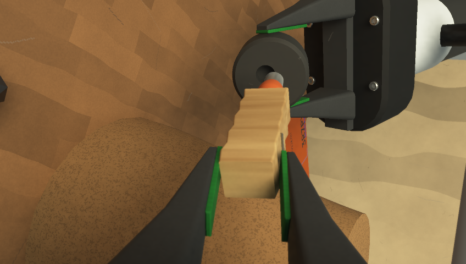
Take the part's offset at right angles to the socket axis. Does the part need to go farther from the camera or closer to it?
Farther from the camera, by 4 mm.
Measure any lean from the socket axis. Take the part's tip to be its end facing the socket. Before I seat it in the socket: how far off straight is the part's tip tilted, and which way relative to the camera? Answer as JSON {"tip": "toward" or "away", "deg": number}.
{"tip": "toward", "deg": 8}
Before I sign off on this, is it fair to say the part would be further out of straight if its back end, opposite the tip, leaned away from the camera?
Yes
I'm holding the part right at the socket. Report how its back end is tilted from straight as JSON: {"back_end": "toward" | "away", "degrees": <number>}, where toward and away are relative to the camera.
{"back_end": "away", "degrees": 8}
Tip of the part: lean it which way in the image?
Left
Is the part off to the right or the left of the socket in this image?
The right
